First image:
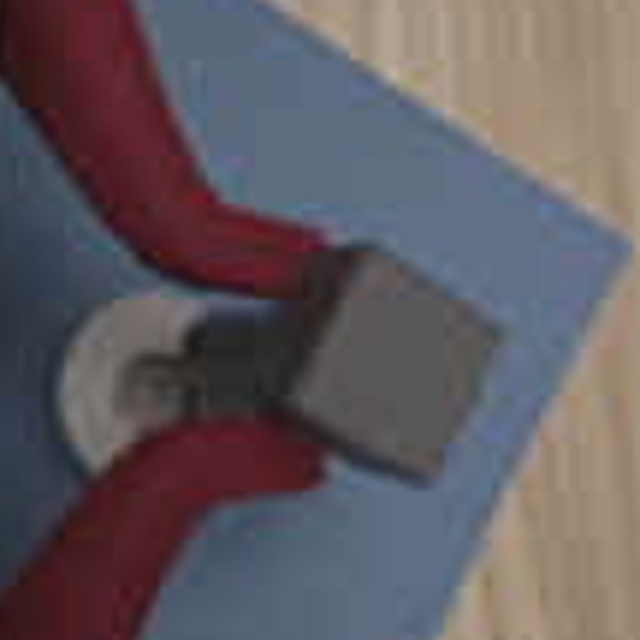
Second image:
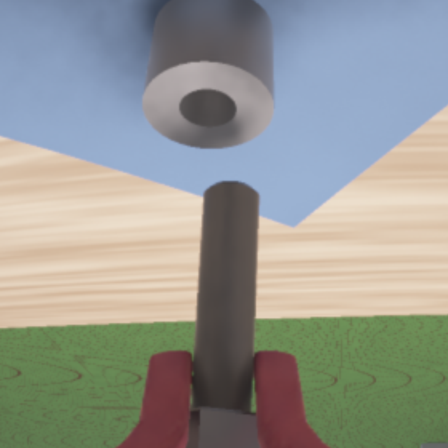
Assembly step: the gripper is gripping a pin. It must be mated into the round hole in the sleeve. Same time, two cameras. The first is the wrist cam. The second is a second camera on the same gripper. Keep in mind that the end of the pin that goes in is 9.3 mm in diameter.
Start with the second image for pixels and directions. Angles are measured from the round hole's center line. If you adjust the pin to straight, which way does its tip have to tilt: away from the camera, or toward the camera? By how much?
Away from the camera, 10 degrees

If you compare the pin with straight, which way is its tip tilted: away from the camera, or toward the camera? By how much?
Toward the camera, 10 degrees

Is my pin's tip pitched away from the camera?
No.

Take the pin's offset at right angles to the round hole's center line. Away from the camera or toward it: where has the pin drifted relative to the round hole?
Away from it

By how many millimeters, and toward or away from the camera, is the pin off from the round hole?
6.3 mm away from the camera.

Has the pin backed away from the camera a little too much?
Yes

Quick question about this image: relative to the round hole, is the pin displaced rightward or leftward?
It's displaced rightward.

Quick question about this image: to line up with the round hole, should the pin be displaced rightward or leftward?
It should be displaced leftward.

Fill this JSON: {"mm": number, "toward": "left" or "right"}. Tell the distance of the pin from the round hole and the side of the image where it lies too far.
{"mm": 4.7, "toward": "right"}
